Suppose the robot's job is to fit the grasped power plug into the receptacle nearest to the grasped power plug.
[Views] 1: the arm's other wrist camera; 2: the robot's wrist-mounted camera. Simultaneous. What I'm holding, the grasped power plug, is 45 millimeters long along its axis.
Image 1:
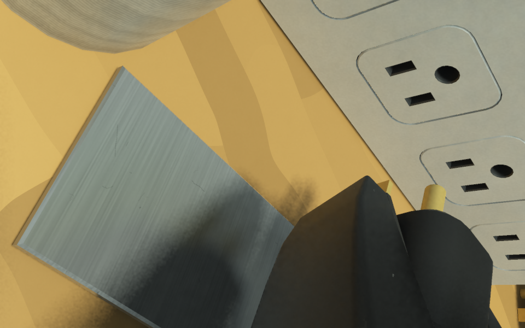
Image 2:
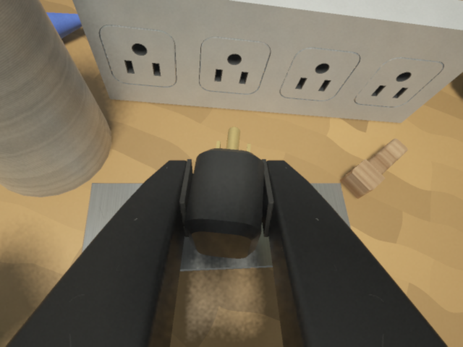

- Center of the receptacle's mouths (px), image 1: (427, 80)
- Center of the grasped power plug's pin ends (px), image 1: (413, 196)
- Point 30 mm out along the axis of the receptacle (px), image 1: (408, 161)
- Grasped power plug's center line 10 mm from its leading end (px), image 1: (406, 228)
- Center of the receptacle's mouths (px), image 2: (232, 69)
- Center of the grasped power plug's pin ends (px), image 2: (234, 138)
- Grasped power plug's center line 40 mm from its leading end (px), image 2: (223, 232)
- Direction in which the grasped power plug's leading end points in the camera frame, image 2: [0.11, -0.87, 0.47]
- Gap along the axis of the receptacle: 41.8 mm
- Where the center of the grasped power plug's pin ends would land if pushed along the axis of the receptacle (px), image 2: (233, 62)
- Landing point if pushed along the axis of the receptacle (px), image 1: (439, 75)
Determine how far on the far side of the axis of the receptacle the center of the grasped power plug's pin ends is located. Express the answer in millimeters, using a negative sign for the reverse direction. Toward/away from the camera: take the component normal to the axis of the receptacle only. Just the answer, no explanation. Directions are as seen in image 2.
-3.8
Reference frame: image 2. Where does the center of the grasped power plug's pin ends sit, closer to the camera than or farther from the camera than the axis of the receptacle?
Closer
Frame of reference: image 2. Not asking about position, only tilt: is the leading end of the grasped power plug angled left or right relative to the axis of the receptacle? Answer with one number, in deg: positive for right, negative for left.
6
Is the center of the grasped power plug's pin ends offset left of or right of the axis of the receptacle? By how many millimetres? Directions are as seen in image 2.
Right, 0.3 mm
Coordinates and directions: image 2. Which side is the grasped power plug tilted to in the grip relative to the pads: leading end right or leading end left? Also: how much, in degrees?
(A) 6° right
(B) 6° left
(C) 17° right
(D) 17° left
A
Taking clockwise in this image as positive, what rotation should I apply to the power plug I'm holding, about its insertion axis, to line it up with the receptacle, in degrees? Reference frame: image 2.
+7°
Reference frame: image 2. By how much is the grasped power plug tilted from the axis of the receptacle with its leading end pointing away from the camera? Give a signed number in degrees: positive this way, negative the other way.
5
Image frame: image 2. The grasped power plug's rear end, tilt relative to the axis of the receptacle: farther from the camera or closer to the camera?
Closer
